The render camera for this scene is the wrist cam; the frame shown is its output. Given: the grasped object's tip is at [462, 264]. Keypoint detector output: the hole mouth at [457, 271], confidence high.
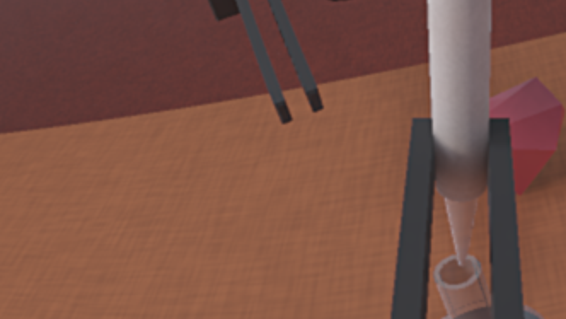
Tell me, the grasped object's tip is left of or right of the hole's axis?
right

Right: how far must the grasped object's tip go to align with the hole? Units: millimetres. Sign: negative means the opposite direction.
-1.7

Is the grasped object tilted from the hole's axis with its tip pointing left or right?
left

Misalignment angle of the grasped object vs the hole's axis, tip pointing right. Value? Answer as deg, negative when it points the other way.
-11

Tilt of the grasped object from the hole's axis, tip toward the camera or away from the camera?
away

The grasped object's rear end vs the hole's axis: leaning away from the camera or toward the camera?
toward

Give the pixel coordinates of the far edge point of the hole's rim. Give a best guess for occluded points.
[453, 259]

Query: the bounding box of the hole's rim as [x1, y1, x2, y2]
[439, 257, 475, 284]

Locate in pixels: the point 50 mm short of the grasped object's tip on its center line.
[460, 108]

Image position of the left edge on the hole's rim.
[439, 276]

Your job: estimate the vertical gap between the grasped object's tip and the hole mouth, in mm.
2.1 mm

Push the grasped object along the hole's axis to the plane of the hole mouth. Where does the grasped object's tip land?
[464, 269]
